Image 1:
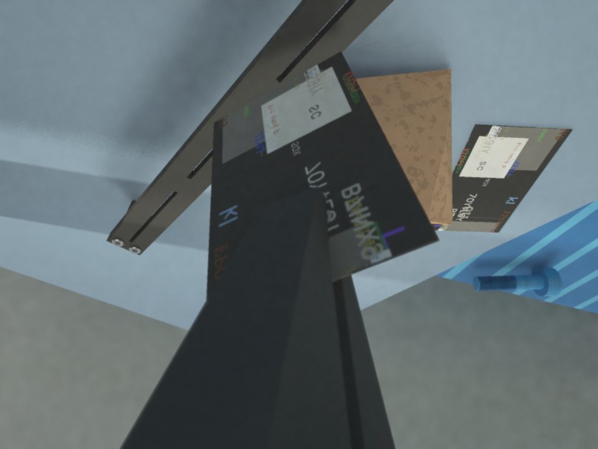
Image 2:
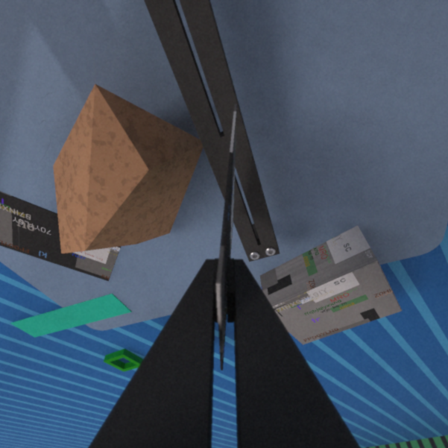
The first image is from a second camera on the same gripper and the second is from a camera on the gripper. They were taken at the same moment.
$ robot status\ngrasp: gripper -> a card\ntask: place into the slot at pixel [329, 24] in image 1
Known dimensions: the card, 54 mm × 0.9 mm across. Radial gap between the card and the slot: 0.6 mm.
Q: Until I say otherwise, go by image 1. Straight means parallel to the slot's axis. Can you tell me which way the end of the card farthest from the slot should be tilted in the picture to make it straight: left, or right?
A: Left
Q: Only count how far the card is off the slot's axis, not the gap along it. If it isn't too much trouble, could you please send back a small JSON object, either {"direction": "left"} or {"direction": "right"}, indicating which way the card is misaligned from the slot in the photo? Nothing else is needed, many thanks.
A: {"direction": "left"}
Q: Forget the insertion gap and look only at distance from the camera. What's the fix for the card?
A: Move it toward the camera.
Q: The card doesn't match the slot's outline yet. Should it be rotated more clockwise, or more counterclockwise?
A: It should be rotated more counterclockwise.
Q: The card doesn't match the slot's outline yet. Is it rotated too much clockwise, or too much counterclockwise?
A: It's rotated too much clockwise.
